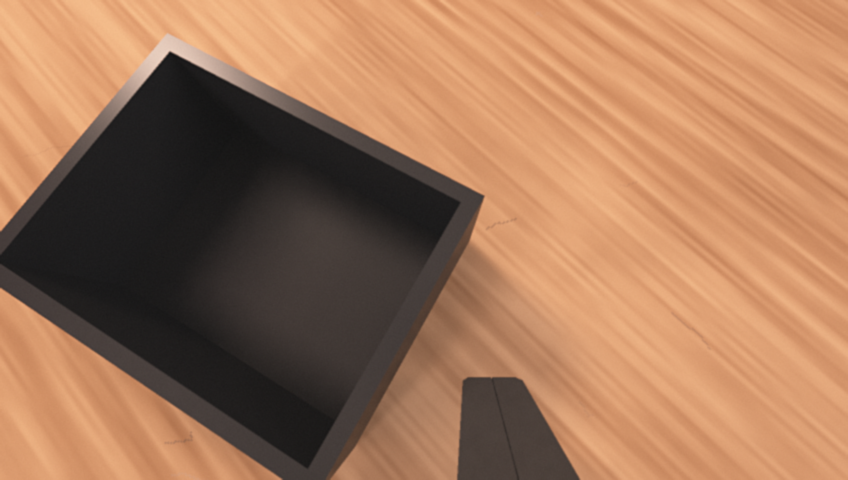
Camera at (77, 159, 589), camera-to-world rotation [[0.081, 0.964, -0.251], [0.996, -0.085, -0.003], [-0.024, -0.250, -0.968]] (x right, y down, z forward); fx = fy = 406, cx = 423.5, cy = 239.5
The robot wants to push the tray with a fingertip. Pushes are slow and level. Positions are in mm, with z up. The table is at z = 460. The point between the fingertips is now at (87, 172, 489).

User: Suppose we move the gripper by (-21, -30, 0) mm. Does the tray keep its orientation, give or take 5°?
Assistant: Yes.

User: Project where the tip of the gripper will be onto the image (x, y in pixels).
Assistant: (358, 305)

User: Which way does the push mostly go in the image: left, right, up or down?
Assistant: left

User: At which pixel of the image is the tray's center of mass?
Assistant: (272, 255)

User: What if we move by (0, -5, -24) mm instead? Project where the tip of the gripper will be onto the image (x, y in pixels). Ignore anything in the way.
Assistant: (462, 377)

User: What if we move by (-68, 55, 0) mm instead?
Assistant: (661, 105)

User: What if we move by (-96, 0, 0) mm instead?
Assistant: (450, 36)
